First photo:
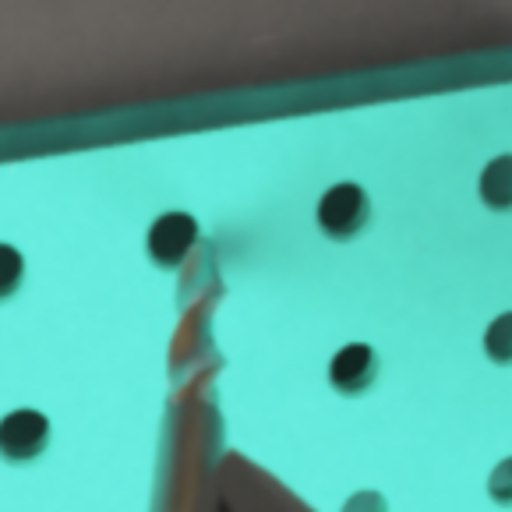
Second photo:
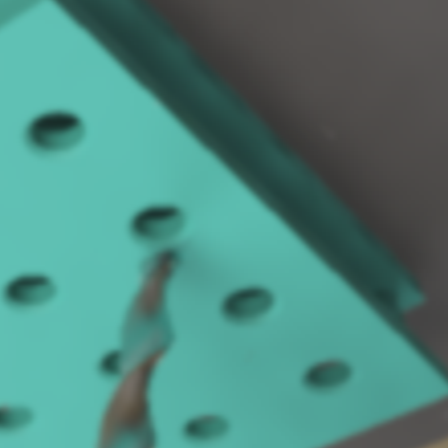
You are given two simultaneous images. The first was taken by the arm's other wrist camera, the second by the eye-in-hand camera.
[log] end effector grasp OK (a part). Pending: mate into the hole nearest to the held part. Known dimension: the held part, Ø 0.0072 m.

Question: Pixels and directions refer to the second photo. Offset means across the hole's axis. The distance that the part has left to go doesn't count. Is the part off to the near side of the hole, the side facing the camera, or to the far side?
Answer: far
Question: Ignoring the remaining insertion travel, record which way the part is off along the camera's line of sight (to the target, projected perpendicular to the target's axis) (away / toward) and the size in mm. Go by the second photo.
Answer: Away, 4 mm
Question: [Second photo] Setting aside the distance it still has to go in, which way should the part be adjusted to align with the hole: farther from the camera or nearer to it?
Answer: Nearer
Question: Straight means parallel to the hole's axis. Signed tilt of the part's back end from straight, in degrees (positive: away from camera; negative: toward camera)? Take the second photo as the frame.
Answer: -12°
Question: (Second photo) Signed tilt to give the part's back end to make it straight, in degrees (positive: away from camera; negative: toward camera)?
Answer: +12°
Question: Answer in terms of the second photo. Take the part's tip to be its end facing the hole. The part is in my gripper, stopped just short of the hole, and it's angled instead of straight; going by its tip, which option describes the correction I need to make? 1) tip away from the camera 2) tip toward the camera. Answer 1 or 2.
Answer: 2
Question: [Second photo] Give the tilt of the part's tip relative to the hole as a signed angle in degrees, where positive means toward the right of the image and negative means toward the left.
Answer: +12°
